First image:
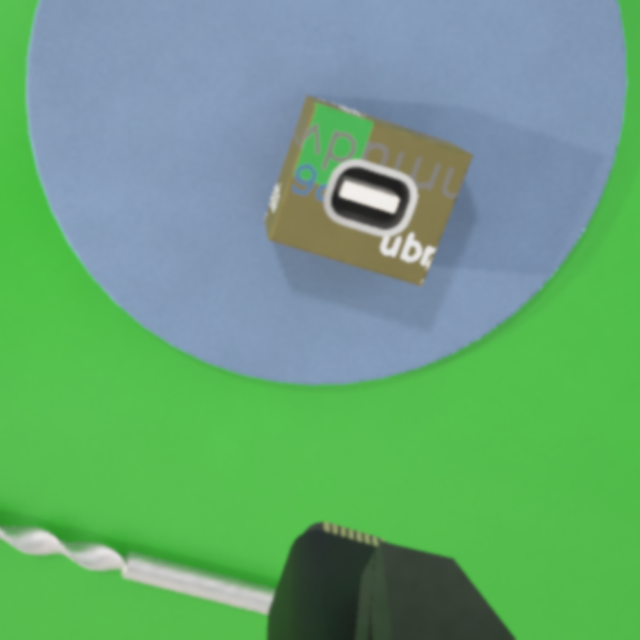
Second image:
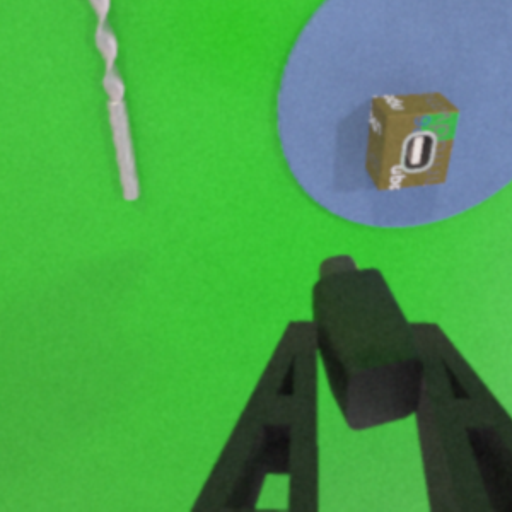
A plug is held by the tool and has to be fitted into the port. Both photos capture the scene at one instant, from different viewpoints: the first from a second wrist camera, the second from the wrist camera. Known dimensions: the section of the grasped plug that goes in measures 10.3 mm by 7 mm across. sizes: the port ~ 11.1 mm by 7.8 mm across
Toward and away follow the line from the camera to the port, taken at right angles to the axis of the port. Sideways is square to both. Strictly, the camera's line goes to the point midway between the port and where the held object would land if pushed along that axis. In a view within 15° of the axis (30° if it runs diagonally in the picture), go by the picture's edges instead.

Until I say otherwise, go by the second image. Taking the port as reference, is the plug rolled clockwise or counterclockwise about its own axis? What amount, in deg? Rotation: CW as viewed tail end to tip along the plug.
1° counterclockwise

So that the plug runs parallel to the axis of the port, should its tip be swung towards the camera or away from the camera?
Towards

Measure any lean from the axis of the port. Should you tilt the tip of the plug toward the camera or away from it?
toward

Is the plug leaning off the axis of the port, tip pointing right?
No

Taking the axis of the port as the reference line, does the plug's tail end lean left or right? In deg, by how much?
4° right

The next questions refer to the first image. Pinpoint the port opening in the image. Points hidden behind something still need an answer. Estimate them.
(370, 198)

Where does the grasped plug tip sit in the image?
(344, 556)

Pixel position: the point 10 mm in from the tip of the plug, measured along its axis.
(349, 620)

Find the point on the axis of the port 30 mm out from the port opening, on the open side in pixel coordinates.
(420, 262)

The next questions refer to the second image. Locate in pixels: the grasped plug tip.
(336, 276)

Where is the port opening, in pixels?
(418, 152)

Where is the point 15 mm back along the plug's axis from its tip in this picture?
(363, 342)

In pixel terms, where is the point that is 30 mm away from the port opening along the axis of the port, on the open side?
(478, 228)

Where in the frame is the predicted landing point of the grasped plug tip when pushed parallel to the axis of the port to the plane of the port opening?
(301, 170)

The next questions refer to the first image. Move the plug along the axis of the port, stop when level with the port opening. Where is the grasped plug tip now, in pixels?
(311, 402)

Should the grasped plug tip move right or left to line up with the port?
Right

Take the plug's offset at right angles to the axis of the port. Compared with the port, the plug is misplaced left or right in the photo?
Left
